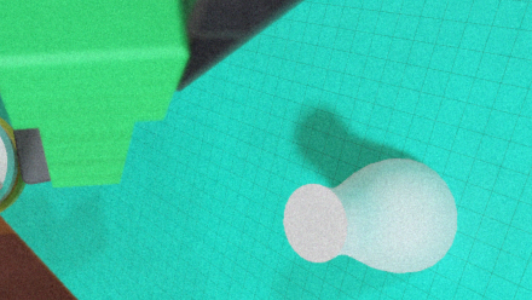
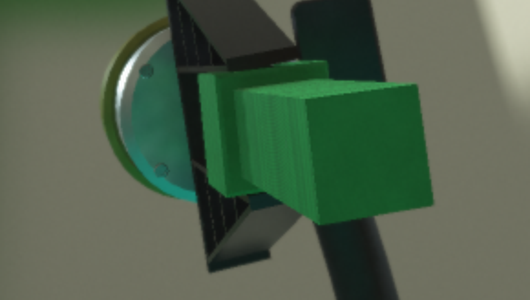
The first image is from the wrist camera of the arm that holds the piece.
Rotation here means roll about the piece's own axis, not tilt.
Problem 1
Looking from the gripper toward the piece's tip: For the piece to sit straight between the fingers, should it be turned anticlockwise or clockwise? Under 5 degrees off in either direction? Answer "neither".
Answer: neither
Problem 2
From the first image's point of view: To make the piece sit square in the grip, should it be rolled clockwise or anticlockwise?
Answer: clockwise
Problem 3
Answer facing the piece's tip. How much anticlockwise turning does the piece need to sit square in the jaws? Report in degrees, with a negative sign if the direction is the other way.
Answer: 4
